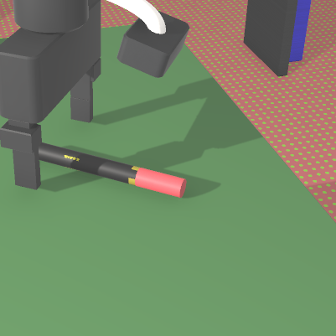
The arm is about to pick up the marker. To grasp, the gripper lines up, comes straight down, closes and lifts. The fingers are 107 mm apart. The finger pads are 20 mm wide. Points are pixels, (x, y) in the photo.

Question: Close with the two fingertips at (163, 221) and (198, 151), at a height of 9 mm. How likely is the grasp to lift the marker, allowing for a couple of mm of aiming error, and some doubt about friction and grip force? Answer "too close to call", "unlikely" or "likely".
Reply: too close to call
